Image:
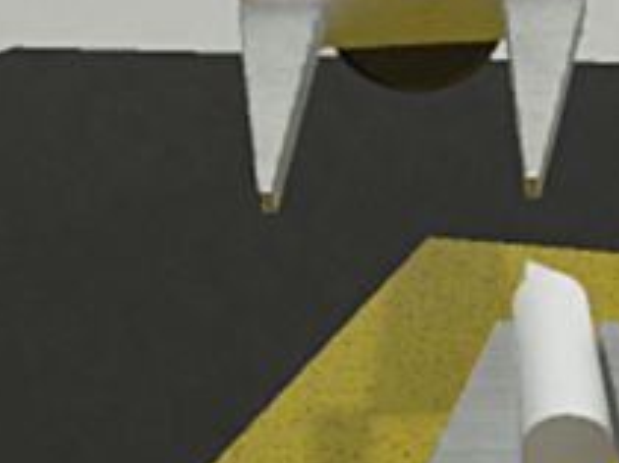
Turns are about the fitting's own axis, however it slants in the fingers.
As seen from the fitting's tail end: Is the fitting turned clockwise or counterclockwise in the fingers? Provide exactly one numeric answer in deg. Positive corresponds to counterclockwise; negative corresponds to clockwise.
-23
